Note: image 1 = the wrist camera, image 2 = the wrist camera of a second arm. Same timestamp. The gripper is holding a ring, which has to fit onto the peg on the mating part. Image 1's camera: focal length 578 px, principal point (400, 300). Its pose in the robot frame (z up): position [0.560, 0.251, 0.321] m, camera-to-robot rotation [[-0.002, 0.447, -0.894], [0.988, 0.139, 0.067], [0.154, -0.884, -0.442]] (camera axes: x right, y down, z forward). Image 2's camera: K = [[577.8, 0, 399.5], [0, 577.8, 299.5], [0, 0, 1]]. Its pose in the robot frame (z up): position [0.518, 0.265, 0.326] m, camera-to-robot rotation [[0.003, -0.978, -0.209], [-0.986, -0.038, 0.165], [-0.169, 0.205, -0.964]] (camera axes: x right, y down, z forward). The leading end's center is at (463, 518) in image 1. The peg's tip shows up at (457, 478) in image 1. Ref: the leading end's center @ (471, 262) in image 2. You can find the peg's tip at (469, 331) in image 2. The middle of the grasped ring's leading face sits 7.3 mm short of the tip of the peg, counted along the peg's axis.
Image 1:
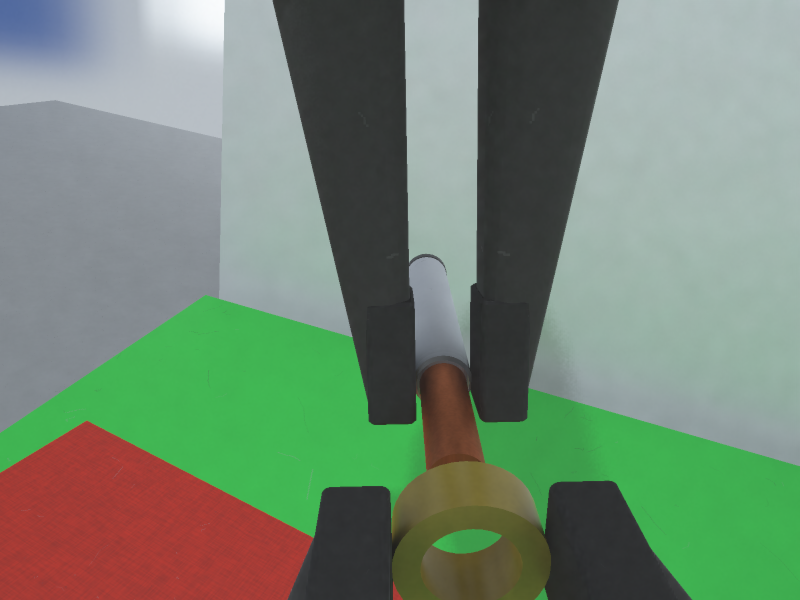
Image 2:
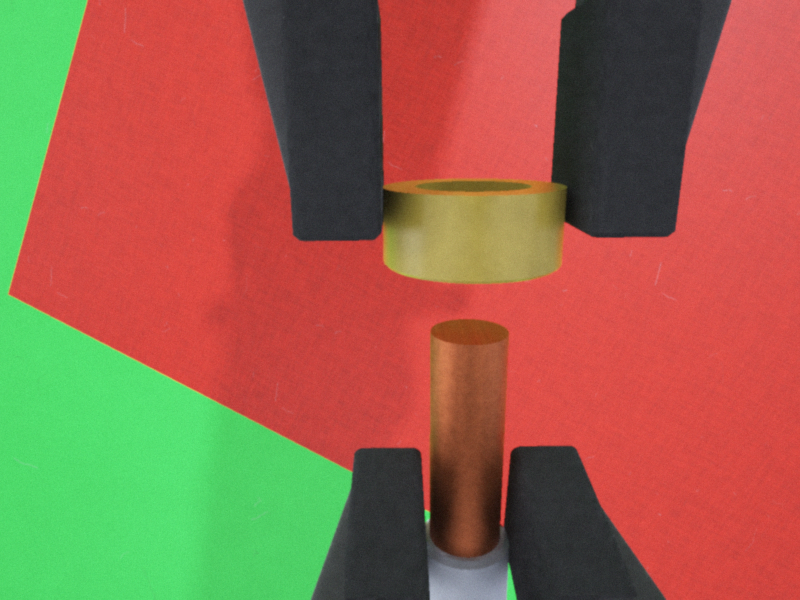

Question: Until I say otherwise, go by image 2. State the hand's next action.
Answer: It's lined up and straight, so guide it straight on.
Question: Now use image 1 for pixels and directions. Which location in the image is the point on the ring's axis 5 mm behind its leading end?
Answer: (468, 550)
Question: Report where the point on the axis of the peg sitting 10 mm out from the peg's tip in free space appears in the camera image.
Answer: (466, 535)
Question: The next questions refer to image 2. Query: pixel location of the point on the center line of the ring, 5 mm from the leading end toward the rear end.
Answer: (472, 212)
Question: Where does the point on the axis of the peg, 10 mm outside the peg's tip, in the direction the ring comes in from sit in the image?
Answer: (471, 235)
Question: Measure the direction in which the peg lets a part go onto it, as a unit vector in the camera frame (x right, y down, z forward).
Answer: [0.01, 0.96, 0.28]
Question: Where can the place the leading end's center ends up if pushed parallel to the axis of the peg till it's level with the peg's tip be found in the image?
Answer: (469, 331)
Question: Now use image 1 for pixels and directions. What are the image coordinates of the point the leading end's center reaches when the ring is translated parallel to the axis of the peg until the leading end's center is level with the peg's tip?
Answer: (457, 478)
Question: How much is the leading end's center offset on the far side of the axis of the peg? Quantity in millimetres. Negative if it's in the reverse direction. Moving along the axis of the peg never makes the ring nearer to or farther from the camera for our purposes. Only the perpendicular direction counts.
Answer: 0
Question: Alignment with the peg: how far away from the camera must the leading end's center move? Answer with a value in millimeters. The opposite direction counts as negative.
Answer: 0
